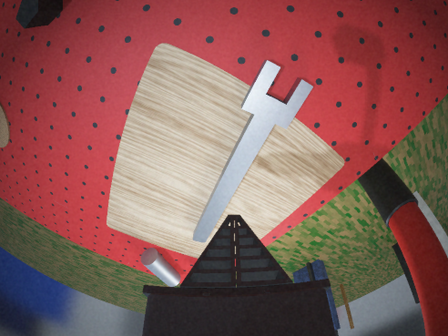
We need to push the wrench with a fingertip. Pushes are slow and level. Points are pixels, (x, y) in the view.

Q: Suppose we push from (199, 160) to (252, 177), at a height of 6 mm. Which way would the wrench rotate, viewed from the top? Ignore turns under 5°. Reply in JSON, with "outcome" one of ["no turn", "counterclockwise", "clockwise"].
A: {"outcome": "counterclockwise"}
